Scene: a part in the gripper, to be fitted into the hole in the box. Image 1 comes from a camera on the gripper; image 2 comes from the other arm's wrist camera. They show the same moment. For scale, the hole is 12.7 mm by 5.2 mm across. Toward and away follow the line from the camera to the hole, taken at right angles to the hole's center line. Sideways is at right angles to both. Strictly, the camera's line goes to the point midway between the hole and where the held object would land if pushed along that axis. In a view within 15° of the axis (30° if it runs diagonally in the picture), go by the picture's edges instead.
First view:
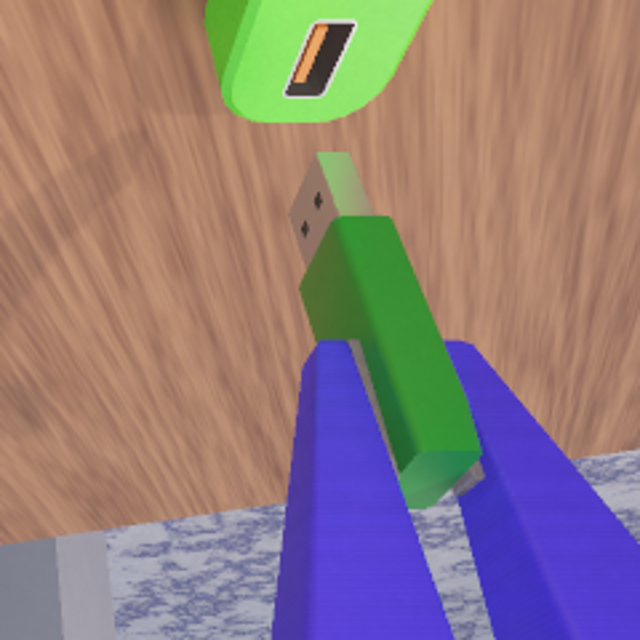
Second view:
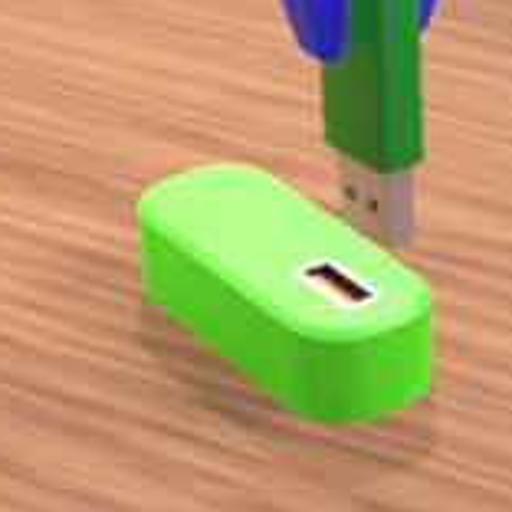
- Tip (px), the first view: (317, 183)
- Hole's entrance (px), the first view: (318, 60)
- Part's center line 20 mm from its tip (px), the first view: (360, 303)
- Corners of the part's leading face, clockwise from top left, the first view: (314, 150), (350, 150), (319, 213), (286, 214)
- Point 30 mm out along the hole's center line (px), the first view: (378, 241)
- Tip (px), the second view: (377, 232)
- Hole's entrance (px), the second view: (337, 283)
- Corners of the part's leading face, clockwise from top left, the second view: (339, 222), (365, 213), (416, 242), (389, 251)
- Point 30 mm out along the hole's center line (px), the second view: (333, 96)
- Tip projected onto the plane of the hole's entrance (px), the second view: (378, 311)
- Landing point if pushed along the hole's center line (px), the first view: (296, 113)
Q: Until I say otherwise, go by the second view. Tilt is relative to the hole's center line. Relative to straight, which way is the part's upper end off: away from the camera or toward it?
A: Its upper end is off away from the camera.
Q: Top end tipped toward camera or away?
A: away
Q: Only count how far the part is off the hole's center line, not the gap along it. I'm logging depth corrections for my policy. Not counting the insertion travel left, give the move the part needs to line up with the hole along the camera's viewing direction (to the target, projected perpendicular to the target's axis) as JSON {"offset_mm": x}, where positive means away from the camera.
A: {"offset_mm": 7.9}
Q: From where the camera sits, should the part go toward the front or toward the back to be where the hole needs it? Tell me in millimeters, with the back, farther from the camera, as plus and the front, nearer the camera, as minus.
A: +7.9 mm
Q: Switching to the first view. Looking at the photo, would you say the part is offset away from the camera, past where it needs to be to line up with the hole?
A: Yes
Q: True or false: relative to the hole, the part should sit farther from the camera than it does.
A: False
